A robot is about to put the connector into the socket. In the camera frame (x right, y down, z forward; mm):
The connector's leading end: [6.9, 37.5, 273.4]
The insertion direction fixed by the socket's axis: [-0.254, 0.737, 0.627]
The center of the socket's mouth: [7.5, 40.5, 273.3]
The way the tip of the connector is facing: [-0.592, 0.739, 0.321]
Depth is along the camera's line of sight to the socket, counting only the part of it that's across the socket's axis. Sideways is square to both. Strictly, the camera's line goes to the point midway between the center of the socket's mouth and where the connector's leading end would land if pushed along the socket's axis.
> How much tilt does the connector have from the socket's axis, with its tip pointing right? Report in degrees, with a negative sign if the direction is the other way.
-16.6
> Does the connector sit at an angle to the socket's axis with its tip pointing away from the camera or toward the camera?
Toward
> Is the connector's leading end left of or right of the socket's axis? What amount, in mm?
Left, 2 mm
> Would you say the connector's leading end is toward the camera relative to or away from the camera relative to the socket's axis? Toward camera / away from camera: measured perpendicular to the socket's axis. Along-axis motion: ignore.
Away
